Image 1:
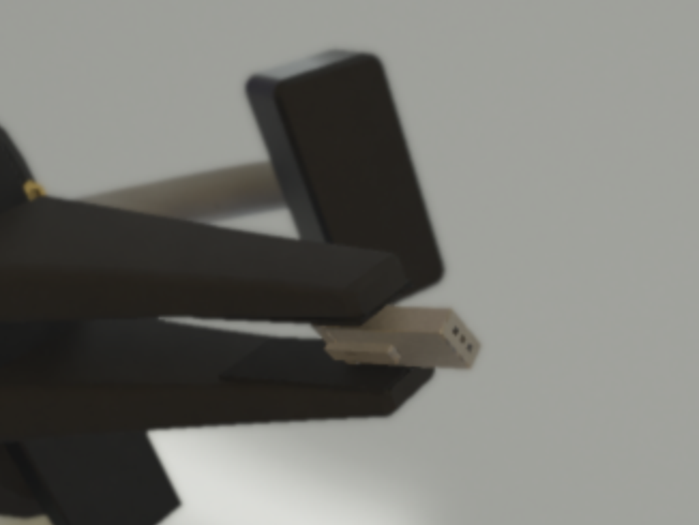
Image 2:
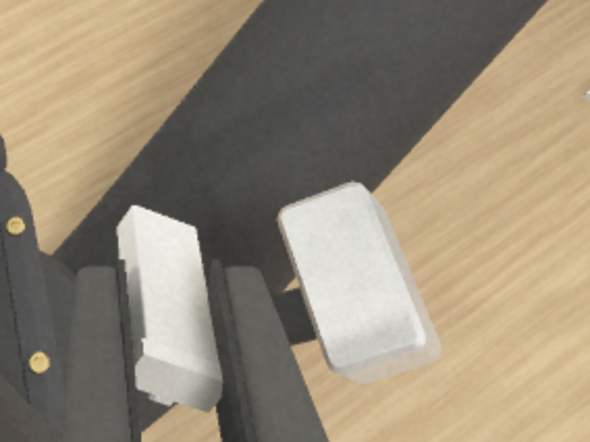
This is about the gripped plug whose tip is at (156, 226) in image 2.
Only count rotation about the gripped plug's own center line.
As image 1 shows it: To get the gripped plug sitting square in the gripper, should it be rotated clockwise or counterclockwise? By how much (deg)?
Clockwise, 25.9°
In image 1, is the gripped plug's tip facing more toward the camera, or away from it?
Toward
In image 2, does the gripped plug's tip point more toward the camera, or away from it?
Away
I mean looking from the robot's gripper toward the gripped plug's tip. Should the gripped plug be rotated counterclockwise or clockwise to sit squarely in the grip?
Counterclockwise
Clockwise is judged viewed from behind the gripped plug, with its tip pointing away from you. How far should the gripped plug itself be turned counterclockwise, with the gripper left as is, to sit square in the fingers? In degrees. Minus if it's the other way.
25.9
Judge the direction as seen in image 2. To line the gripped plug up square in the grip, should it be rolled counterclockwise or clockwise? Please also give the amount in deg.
Counterclockwise, 25.9°
